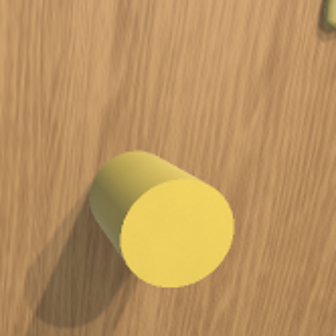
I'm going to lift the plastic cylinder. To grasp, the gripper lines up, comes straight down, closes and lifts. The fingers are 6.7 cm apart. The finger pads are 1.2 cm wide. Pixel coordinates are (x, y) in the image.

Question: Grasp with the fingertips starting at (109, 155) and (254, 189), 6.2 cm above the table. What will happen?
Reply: It slips out as the fingers close.
